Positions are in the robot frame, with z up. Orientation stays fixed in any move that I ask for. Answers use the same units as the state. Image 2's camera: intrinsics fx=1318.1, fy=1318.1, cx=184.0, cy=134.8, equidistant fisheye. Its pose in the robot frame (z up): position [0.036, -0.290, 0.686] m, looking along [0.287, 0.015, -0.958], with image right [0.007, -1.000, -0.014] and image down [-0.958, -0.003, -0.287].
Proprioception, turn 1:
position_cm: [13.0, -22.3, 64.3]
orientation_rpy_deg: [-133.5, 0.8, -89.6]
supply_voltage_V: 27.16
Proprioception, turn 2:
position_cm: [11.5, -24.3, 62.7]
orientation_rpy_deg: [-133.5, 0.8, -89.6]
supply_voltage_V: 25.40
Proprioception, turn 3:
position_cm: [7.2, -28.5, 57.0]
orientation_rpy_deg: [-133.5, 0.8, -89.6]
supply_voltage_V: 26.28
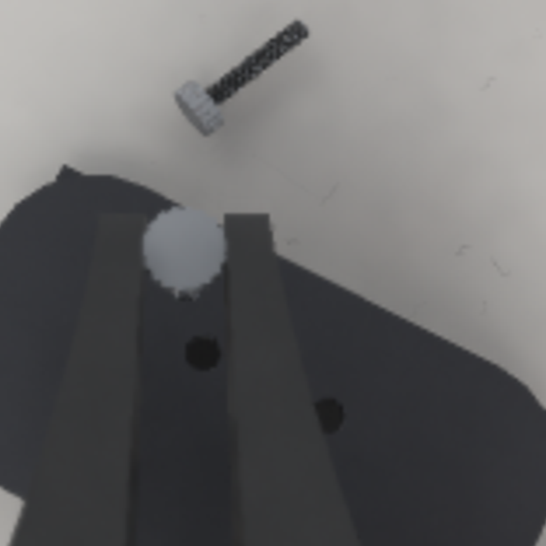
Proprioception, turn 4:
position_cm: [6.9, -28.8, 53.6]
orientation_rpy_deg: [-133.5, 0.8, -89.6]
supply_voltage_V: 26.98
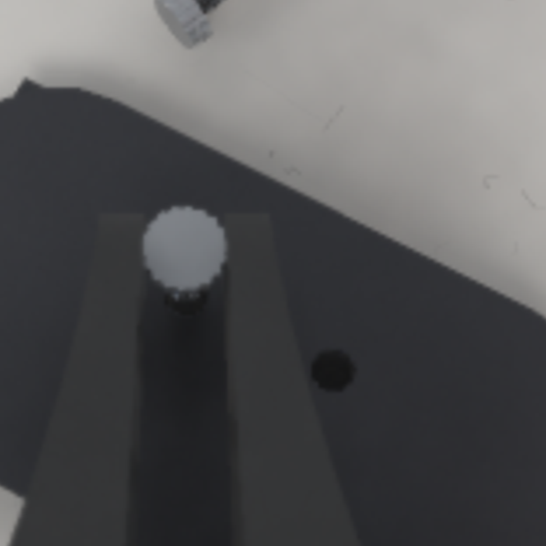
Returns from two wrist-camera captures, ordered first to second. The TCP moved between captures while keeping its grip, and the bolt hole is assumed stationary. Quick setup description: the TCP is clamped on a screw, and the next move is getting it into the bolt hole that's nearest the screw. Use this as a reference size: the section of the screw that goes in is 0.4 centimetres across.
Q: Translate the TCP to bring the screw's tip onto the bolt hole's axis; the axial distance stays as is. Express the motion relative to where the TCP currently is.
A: [-0.1, 0.0, 0.0]
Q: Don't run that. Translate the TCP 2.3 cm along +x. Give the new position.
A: [9.2, -28.8, 53.6]
